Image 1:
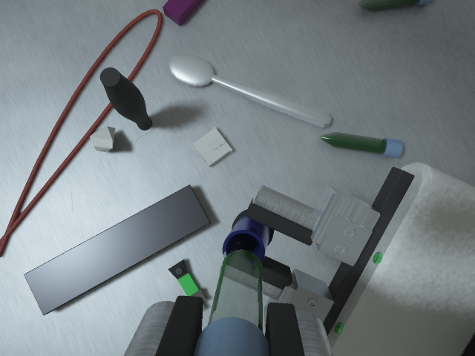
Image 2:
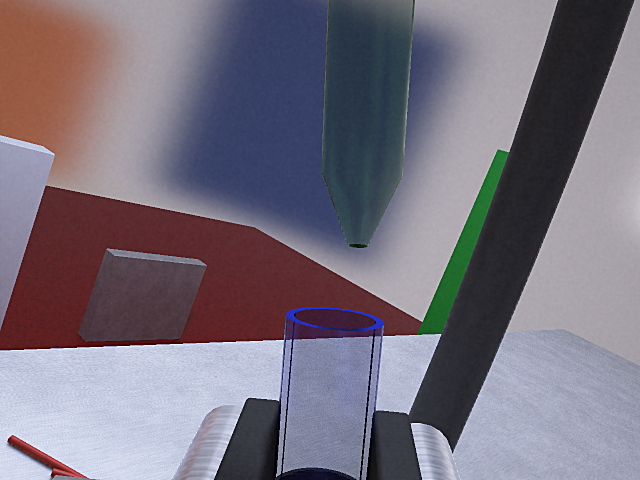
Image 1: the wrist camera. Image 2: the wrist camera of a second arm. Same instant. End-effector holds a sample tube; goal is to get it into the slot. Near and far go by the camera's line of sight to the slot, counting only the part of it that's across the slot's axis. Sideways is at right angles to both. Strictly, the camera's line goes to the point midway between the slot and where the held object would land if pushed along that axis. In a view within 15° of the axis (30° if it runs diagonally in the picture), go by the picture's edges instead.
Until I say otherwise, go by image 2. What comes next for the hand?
Swing the sample tube's back end 2 degrees right and 7 degrees to the far side, pivoting on its tip. Shift the sample tube 2.7 mm left. Then push it straight in.
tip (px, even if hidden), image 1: (243, 255)
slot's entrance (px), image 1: (243, 250)
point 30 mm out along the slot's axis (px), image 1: (230, 279)
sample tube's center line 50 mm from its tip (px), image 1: (233, 339)
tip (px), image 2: (357, 245)
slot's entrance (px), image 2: (334, 318)
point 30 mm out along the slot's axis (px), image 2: (350, 136)
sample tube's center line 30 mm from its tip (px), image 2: (368, 53)
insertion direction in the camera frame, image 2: [-0.08, 0.99, 0.08]
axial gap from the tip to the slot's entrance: 12.4 mm
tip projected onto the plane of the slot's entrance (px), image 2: (351, 320)
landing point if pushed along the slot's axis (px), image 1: (247, 245)
